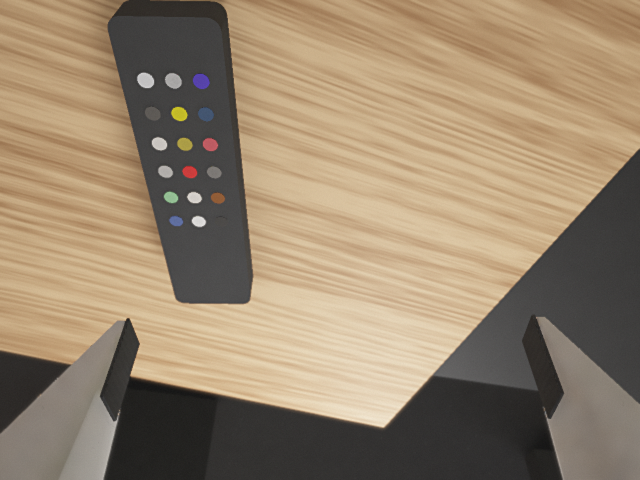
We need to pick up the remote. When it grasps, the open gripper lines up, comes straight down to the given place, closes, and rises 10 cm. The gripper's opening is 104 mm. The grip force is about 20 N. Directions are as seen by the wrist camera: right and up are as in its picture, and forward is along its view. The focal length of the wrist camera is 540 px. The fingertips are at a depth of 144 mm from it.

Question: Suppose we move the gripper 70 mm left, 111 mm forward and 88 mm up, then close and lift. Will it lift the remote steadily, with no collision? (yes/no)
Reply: yes

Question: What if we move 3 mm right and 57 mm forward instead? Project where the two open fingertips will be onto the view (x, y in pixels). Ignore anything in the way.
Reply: [196, 305] and [476, 302]

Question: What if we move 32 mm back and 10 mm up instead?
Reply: [83, 306] and [585, 302]
